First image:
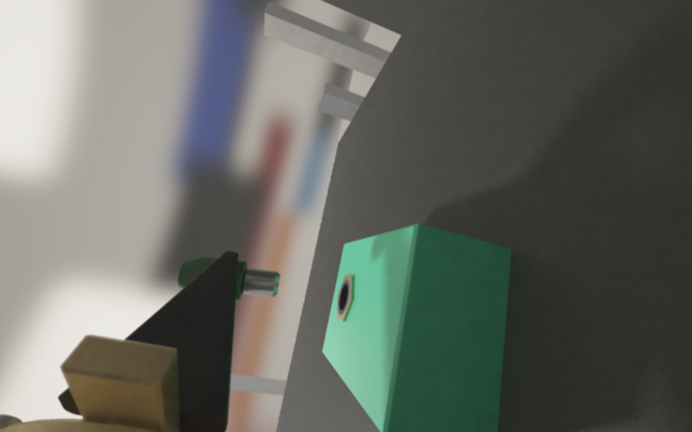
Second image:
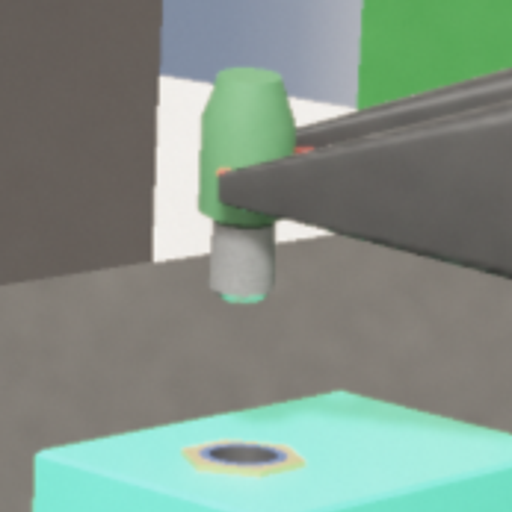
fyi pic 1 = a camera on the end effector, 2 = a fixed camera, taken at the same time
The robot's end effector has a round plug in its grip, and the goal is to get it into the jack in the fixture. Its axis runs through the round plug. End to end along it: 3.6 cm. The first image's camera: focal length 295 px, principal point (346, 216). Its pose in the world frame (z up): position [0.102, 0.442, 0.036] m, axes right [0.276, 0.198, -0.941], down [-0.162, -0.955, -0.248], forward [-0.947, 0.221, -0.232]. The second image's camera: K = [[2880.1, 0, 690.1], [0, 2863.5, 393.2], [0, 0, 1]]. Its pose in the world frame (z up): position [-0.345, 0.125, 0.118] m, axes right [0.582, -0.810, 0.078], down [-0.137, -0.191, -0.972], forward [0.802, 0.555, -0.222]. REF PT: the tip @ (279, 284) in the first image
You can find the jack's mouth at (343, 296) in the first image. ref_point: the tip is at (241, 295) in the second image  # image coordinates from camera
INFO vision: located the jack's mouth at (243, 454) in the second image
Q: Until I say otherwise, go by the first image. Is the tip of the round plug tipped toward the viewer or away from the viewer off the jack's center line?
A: Toward
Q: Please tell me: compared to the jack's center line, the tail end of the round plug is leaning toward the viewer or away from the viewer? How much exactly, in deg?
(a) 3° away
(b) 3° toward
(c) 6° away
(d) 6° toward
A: c
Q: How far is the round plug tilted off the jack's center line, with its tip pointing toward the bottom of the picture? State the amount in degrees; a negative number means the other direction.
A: -5
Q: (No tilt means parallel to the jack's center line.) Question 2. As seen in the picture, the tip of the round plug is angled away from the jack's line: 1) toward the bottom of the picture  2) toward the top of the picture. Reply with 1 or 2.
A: 2
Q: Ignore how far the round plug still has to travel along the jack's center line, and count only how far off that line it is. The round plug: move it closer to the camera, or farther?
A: Closer
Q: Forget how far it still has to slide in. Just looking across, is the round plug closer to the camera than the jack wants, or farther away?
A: farther away
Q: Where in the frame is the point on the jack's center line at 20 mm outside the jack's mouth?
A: (295, 287)
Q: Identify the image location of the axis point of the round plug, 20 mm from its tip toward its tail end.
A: (226, 278)
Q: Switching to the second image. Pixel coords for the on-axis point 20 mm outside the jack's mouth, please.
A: (248, 333)
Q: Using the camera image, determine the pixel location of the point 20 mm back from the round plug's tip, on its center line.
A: (246, 173)
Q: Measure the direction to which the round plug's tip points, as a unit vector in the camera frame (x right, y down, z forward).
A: [-0.09, 0.94, 0.34]
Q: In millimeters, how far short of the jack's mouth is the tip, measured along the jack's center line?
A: 26.5 mm
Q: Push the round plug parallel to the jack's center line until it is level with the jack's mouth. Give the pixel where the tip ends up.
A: (234, 457)
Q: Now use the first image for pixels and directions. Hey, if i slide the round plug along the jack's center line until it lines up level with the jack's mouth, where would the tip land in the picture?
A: (342, 296)
